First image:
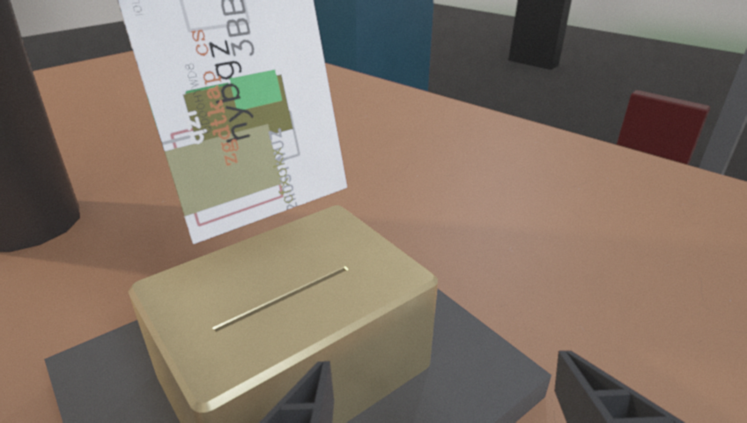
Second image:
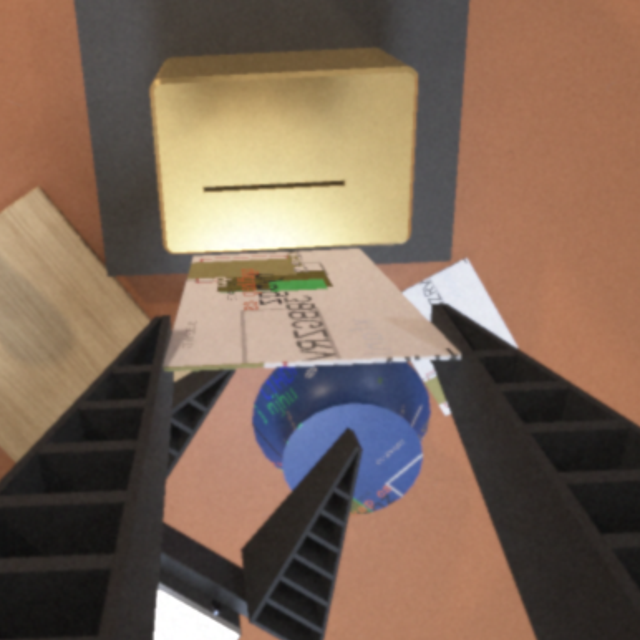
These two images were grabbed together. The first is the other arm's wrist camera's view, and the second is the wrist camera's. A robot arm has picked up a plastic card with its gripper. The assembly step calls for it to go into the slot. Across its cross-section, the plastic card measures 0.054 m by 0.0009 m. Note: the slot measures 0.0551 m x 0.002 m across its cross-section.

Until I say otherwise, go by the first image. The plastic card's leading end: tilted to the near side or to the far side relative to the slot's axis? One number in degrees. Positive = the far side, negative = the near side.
-14

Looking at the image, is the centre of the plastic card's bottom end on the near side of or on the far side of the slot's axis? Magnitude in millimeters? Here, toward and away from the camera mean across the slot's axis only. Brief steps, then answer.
The first image: leading end at (276, 213), slot at (285, 296)
The second image: leading end at (276, 253), slot at (274, 186)
Let g be the gap along the axis, d the offset away from the first image's camera, and s the offset to the right in the first image
s ≈ 0.4 mm
In the first image it looks 26.4 mm out along the axis: 0.75 g + 0.66 d = 26.4
In the second image it looks 21.5 mm out along the axis: 0.38 g - 0.76 d + 0.53 s = 21.5
Solving: g = 41.6 mm, d = -7.2 mm
=> 7.2 mm to the near side

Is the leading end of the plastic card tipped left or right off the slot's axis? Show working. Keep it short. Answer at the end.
Leading end at (276, 213)
50 mm back along its center line: (237, 49)
If it were straight, that would be at (257, 53)
The difference has a component of 20.5 px left
At about 3.76 px/mm, that's 20.5 / 3.76 = 5.5 mm
Its back end leans asin(5.5 / 50) = 6° that way, so its leading end points right
=> right

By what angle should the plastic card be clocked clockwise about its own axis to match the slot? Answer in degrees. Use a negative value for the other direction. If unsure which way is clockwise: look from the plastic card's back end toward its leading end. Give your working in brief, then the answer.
Across its leading end, its midline runs from (197, 242) to (343, 188)
Matched to the slot, that would run from (197, 242) to (343, 188)
So it's rolled about 0°
=> 0

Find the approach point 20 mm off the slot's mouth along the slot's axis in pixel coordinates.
(280, 254)

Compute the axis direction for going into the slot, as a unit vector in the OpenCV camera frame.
[-0.01, 0.84, 0.54]

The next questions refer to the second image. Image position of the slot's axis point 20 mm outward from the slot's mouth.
(278, 207)

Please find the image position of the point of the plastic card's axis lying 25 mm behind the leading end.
(282, 273)

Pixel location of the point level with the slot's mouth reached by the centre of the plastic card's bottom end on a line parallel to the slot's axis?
(267, 202)

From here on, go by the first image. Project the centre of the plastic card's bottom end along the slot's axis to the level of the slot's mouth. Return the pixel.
(288, 309)
